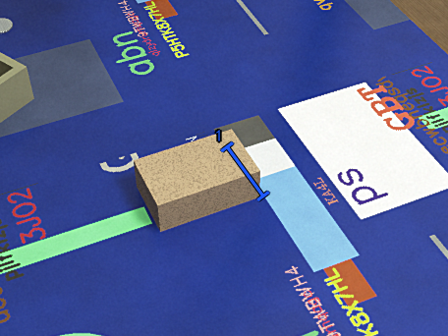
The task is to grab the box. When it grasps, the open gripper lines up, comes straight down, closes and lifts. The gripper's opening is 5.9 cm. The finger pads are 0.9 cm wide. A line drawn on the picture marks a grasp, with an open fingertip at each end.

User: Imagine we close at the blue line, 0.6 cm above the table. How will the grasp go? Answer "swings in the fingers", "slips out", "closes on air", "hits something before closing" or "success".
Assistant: success
